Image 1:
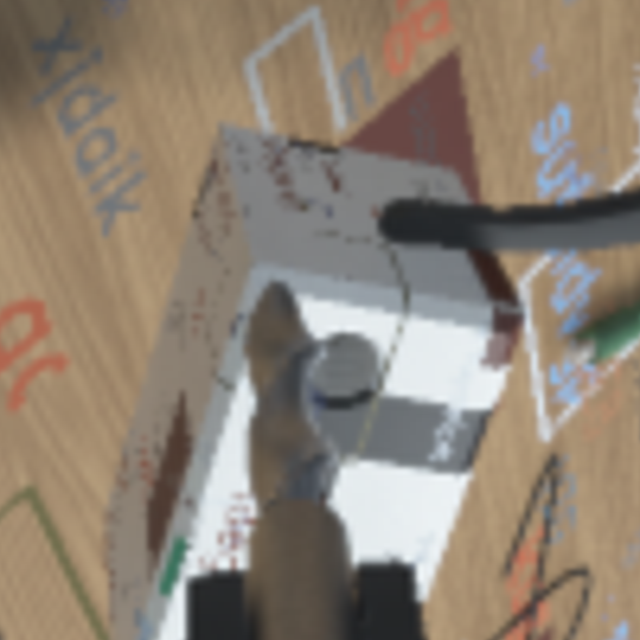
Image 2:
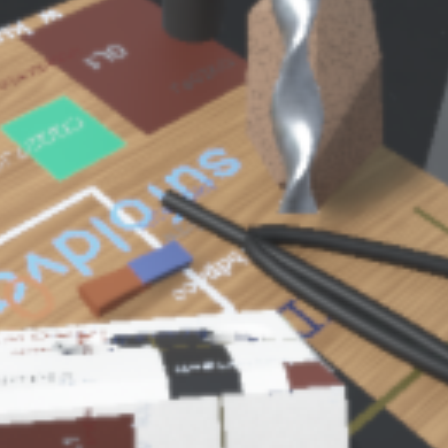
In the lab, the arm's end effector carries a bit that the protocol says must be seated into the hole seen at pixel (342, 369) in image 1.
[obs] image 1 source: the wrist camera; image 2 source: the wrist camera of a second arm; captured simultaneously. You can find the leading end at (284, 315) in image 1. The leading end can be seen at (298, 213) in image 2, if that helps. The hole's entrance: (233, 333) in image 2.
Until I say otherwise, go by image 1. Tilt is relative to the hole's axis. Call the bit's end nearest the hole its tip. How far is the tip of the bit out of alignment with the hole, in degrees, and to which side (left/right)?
4.2 degrees, right
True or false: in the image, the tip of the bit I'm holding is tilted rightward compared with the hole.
True
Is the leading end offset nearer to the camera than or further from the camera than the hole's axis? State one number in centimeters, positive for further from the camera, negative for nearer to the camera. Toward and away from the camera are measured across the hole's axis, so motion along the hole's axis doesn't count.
-1.97
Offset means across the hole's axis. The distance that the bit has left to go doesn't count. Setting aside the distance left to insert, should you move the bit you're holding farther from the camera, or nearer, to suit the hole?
Farther
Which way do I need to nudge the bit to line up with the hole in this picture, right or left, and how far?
Right, 5.0 mm
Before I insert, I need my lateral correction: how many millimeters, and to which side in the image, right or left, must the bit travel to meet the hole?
5.0 mm, right
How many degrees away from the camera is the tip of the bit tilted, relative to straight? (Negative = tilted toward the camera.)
8.0°
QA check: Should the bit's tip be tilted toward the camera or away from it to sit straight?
The tip should be tilted 8.0° toward the camera.
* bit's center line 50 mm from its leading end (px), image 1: (299, 554)
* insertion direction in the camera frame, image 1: [-0.15, -0.32, 0.93]
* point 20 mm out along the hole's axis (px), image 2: (225, 207)
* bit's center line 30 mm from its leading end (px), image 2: (295, 42)
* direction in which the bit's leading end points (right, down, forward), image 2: [-0.01, 0.99, -0.11]
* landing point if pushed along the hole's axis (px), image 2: (304, 305)
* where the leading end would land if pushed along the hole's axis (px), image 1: (266, 248)
